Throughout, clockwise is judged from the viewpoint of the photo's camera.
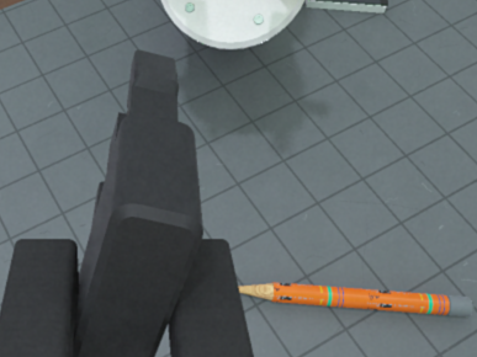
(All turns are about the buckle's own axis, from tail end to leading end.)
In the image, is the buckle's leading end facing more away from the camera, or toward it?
Away

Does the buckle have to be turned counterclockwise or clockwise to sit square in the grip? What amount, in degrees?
13.5° counterclockwise

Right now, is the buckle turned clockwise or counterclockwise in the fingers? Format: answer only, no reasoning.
Clockwise
